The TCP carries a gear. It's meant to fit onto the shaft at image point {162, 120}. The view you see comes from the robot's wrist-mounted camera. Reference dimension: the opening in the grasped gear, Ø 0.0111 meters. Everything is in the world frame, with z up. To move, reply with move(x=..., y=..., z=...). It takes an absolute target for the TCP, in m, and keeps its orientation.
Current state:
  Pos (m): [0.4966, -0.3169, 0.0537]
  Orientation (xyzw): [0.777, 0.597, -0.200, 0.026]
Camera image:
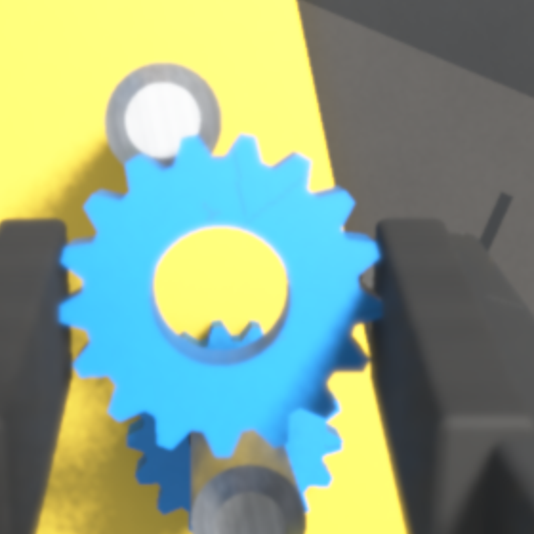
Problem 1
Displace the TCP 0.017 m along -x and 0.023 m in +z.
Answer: move(x=0.4796, y=-0.3169, z=0.0767)
